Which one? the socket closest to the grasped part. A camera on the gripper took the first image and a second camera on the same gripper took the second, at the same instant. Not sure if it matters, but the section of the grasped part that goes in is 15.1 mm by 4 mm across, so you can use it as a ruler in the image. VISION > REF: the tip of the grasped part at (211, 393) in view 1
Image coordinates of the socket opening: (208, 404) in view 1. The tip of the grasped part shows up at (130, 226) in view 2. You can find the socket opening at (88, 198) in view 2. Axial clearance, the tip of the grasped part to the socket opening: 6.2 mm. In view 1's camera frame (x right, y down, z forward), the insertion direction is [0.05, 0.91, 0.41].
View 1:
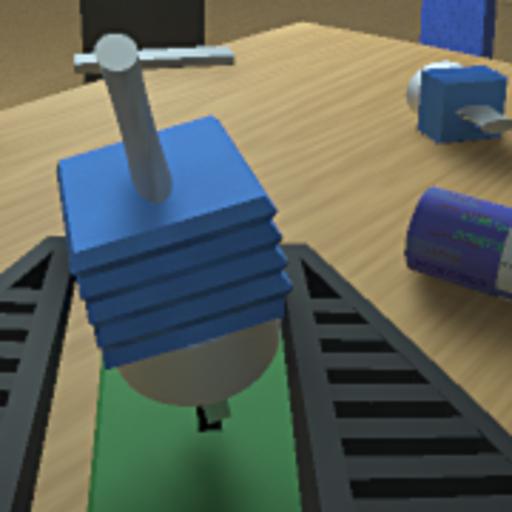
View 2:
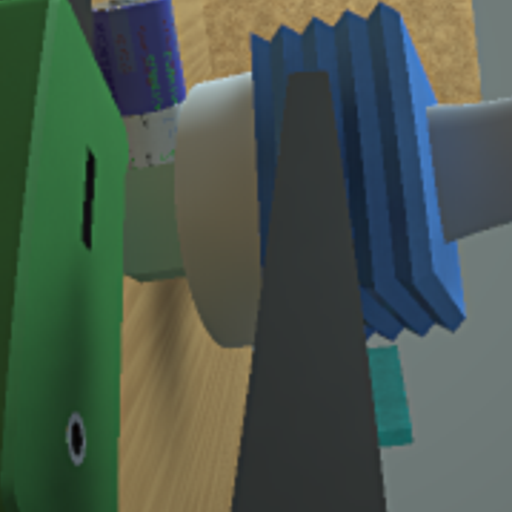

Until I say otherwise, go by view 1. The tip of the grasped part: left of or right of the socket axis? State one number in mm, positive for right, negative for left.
0
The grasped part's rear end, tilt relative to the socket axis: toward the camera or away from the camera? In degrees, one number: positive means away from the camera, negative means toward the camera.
-4
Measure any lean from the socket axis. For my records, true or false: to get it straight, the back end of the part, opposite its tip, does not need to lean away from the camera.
False
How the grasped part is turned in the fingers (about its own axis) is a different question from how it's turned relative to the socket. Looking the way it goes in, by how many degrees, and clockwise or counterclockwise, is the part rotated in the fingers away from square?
It's rotated 12° counterclockwise away from square.
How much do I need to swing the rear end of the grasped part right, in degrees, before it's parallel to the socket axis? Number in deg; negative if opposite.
+12
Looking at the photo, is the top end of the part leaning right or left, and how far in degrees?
Left, 12°
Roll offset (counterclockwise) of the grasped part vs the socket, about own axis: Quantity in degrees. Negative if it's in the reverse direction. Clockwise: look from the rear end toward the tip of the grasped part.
+9
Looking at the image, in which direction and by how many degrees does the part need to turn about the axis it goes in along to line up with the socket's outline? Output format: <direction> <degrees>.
clockwise 9
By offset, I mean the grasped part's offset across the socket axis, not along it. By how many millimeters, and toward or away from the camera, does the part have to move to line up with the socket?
5 mm away from the camera.
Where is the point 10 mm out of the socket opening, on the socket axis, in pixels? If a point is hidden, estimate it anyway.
(208, 358)
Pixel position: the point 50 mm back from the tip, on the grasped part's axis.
(137, 128)
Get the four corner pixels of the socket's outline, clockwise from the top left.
(194, 379), (217, 379), (222, 431), (197, 431)
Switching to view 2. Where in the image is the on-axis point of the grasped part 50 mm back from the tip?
(497, 161)
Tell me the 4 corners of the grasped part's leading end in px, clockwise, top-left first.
(124, 173), (137, 183), (136, 280), (122, 273)
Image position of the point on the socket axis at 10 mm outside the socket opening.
(157, 191)
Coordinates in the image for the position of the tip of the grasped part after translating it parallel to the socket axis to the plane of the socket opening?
(87, 231)
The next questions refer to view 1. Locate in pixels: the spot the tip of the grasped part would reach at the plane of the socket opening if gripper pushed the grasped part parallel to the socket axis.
(210, 422)
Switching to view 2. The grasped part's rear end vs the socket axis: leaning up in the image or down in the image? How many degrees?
up, 3°
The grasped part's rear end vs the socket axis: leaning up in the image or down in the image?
up
